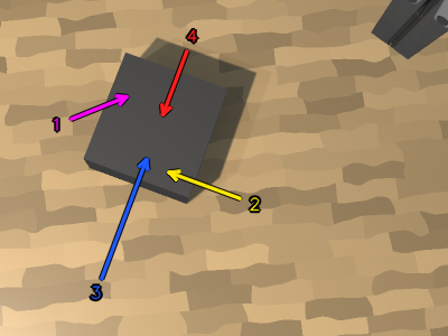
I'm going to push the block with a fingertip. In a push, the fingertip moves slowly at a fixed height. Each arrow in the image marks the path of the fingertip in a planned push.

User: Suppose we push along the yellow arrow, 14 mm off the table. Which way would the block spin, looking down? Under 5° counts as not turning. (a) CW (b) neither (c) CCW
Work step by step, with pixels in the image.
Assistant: The push goes from (239, 198) to (169, 172).
In the image, it goes mostly left.
The center of mass is at (156, 129).
The push's line passes below the center of mass.
Pushing left, below the center of mass, turns it clockwise.
Answer: a
